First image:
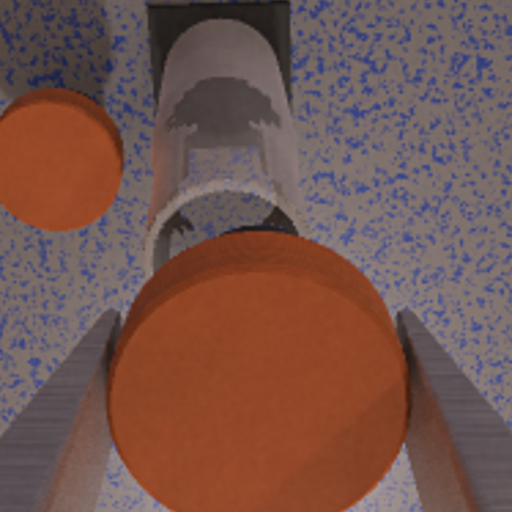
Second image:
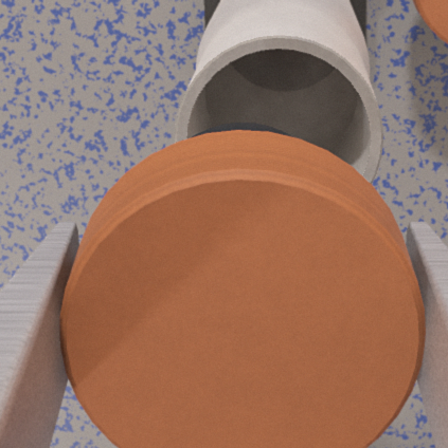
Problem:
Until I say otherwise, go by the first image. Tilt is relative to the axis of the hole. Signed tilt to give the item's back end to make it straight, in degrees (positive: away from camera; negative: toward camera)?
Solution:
+5°

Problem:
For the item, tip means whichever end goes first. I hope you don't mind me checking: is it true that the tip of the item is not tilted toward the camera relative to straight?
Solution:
Yes

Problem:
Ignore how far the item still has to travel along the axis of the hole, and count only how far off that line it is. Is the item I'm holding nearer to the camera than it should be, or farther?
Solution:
It's nearer than it should be.

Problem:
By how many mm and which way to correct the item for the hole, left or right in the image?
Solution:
6 mm left

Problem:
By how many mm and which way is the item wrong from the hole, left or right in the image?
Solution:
6 mm right

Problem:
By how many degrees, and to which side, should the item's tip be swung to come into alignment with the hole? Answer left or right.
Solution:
2 degrees, left
